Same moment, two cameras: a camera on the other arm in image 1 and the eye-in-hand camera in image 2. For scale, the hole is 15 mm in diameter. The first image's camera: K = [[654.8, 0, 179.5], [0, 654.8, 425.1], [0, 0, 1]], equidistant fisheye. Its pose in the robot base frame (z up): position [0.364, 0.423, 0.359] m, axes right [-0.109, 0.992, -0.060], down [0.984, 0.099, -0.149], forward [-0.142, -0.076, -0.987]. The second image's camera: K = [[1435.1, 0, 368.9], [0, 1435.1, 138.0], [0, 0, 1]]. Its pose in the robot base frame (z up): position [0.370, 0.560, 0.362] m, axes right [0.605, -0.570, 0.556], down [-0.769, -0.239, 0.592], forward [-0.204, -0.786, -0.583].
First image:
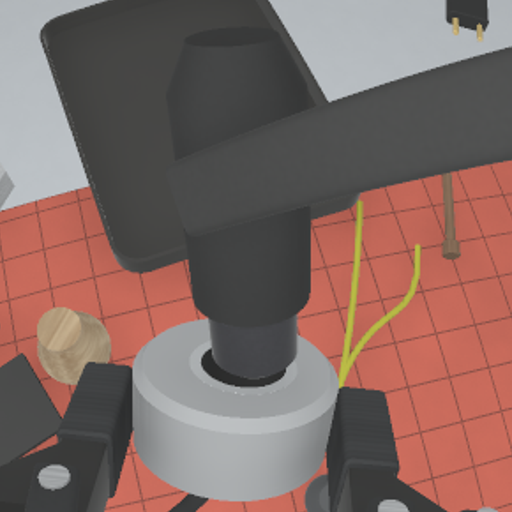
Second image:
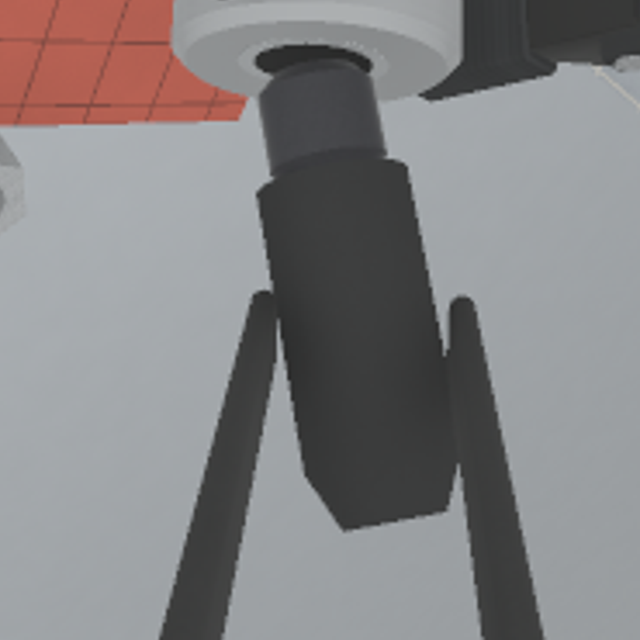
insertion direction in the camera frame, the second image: [0.03, -0.96, 0.27]
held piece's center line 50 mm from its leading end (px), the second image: (387, 482)
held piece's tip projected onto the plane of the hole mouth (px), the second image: (312, 57)
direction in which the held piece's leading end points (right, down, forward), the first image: [0.12, 0.69, 0.71]
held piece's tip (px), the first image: (255, 358)
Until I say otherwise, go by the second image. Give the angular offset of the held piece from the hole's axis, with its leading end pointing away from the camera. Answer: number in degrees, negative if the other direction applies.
0.0
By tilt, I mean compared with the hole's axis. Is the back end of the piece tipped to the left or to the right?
right
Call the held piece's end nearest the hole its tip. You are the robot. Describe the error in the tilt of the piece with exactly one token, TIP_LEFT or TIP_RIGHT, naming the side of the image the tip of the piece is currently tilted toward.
TIP_LEFT
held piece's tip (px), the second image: (312, 73)
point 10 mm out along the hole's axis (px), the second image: (310, 140)
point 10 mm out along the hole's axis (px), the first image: (248, 313)
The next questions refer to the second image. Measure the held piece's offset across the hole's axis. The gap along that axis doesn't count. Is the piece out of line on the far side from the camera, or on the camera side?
On the camera side, 2 mm.
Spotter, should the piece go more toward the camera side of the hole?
No
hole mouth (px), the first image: (243, 363)
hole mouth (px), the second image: (313, 63)
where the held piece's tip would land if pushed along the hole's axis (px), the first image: (254, 368)
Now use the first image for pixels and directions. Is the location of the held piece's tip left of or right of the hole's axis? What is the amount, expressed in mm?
right, 2 mm
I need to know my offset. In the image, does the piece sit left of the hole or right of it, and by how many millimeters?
Right of it, 2 mm
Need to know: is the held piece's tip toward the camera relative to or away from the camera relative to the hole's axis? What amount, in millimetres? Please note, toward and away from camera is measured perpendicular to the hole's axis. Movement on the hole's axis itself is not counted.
toward, 1 mm
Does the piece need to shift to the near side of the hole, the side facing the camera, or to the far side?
far
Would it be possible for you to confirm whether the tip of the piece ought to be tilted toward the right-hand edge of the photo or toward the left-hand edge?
It ought to be tilted toward the left-hand edge.
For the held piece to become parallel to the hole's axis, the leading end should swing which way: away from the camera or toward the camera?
toward
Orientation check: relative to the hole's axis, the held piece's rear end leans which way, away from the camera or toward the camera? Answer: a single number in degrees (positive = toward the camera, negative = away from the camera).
9.9
